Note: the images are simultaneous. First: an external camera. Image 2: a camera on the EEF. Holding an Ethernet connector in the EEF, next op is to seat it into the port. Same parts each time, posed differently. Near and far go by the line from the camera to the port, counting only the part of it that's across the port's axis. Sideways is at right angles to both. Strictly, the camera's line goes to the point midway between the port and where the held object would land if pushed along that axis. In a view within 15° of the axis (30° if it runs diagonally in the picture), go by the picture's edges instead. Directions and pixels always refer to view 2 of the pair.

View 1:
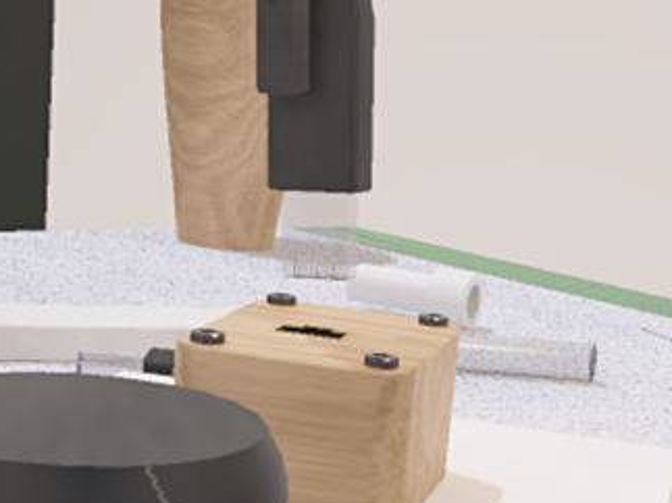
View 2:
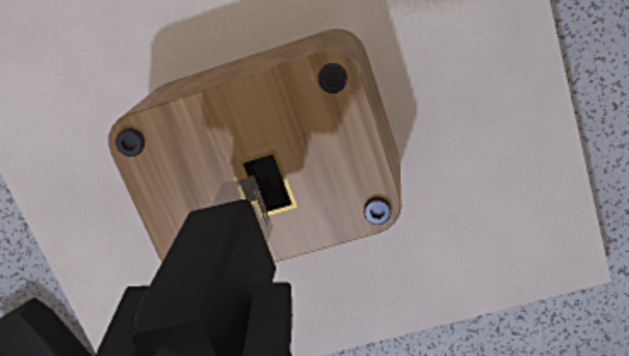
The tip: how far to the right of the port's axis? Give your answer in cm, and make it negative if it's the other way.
-0.20
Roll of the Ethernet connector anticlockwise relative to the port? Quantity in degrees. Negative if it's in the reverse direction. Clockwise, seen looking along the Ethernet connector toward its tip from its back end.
-2
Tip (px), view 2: [248, 204]
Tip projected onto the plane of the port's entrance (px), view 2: [255, 188]
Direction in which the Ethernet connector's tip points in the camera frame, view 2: [0.06, -0.47, 0.88]

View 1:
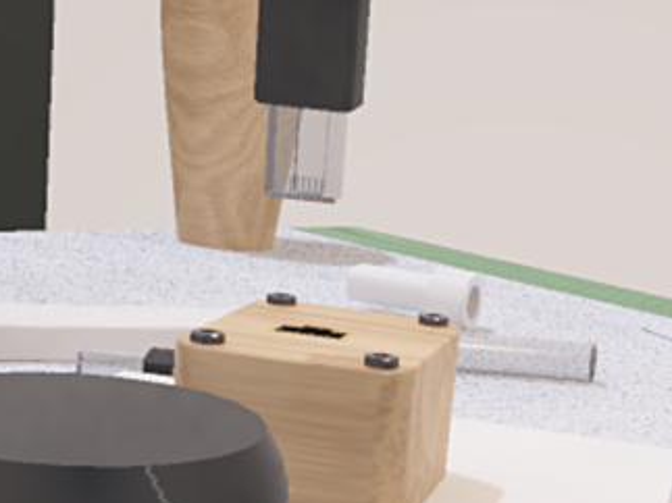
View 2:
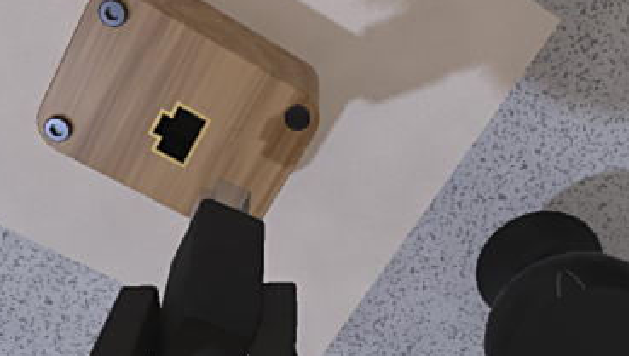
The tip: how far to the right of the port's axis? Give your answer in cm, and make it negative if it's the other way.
1.36
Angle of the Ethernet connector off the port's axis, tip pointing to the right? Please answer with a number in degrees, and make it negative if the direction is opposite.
-4
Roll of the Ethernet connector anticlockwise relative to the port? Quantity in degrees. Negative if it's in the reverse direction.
4
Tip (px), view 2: [223, 207]
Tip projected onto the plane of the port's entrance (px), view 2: [235, 163]
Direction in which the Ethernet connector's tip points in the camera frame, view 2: [-0.09, -0.46, 0.89]

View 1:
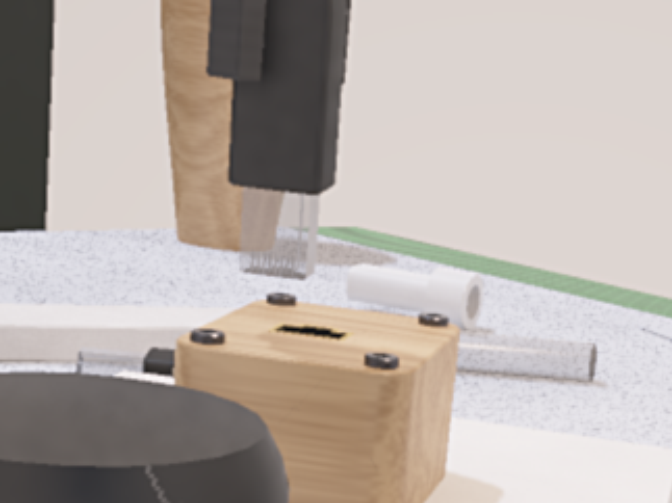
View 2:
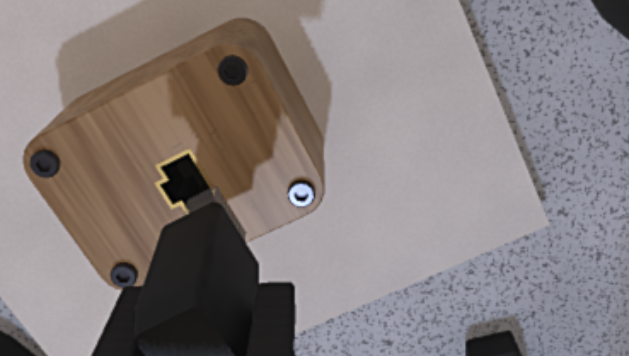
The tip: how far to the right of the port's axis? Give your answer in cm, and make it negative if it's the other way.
0.75
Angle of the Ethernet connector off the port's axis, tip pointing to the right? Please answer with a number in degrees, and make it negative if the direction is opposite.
-2
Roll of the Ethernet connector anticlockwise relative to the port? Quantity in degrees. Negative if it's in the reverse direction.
1
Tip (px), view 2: [217, 215]
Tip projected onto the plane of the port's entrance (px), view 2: [223, 195]
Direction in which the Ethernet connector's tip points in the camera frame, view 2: [-0.09, -0.40, 0.91]
